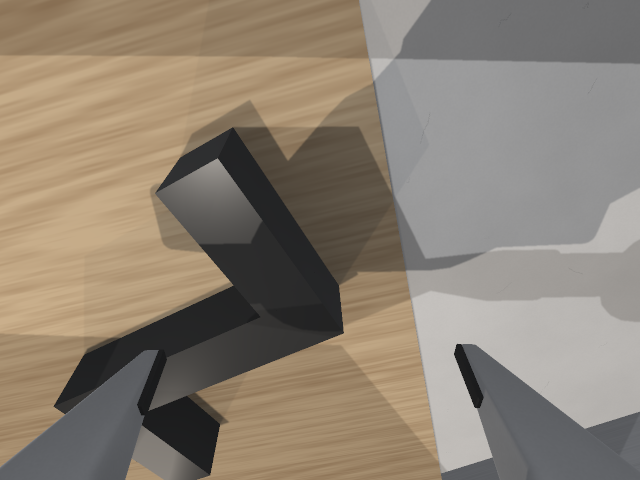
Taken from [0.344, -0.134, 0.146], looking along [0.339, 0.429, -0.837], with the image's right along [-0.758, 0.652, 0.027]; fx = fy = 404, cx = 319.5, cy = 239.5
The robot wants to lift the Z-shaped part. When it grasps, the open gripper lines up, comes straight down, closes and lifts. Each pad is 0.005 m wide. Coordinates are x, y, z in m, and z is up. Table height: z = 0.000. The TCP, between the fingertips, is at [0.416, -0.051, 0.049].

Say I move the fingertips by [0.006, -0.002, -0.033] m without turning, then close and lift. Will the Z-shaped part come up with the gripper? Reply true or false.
true

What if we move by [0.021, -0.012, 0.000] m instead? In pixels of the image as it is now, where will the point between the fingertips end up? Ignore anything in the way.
[245, 362]

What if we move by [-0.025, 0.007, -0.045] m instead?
[364, 249]

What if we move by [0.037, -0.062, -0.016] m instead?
[114, 274]

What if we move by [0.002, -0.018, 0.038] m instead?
[259, 433]
